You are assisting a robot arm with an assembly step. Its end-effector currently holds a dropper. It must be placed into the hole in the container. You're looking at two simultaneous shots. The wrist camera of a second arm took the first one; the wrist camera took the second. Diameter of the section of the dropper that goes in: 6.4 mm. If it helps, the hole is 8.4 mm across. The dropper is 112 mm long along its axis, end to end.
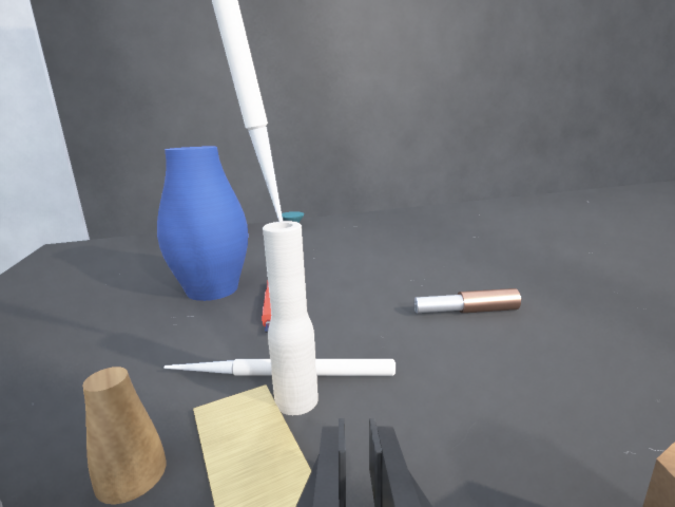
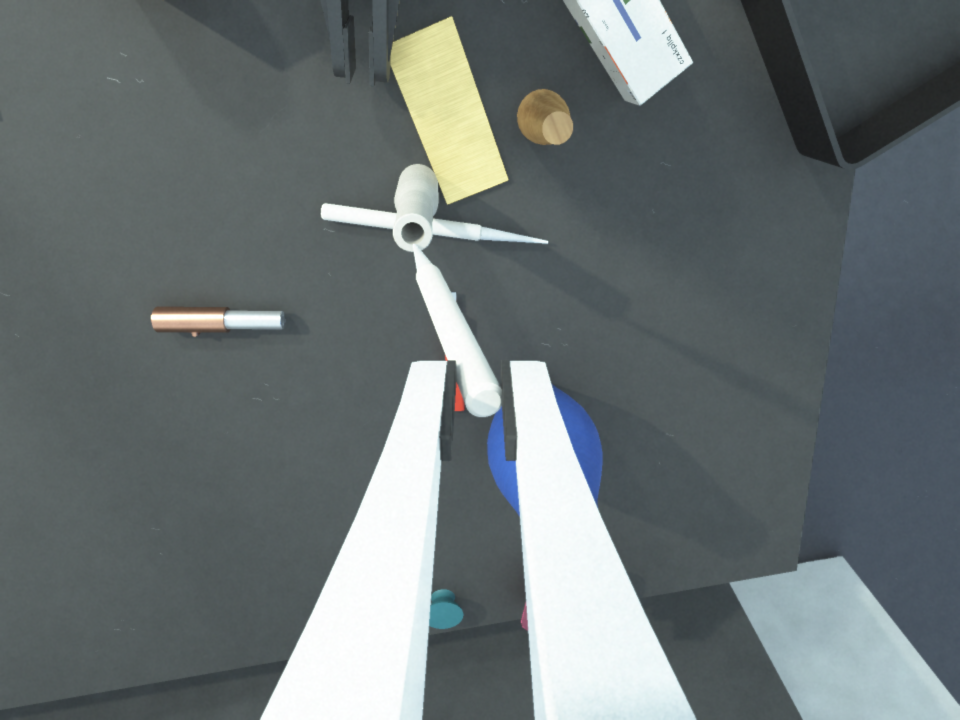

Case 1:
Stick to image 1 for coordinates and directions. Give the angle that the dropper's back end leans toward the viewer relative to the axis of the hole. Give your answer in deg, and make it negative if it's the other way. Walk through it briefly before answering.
If it were straight, the dropper would be seen about 76° from end-on
It's seen about 75° from end-on
Its back end leans 76 - 75 = 1° toward the viewer, so its leading end points away from the viewer
Final answer: 1

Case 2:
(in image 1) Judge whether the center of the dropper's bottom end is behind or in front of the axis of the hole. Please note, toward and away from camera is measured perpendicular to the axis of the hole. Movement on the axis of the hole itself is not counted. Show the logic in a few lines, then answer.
Image 1: leading end at [280, 221], hole at [281, 225]
Image 2: leading end at [414, 245], hole at [412, 233]
Let g be the gap along the axis, d the offset away from image 1's camera, and s the offset to the right in image 1
s ≈ -0.3 mm
In image 1 it looks 1.8 mm out along the axis: 0.97 g + 0.25 d = 1.8
In image 2 it looks 4.1 mm out along the axis: 0.3 g + 0.93 d + 0.21 s = 4.1
Solving: g = 0.8 mm, d = 4.2 mm
Final answer: Behind
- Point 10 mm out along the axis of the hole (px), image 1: [279, 199]
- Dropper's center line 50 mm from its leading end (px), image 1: [245, 80]
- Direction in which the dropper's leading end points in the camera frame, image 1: [0.19, 0.91, 0.37]
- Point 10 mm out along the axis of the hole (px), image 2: [411, 242]
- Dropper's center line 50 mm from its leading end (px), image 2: [436, 292]
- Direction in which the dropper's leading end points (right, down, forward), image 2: [-0.22, -0.44, 0.87]
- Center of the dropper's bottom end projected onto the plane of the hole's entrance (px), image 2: [414, 244]
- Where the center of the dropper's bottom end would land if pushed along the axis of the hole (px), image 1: [281, 223]

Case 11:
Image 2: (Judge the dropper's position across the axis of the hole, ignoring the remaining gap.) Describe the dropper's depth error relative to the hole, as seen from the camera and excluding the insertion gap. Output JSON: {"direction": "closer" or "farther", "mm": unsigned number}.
{"direction": "farther", "mm": 4.1}

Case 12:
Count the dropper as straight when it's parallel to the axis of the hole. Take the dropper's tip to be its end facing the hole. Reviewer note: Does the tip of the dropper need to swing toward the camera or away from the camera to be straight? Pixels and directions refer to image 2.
The tip needs to swing 4° toward the camera.

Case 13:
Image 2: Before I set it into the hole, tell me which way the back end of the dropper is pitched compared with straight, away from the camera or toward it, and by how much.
Toward the camera by 4°
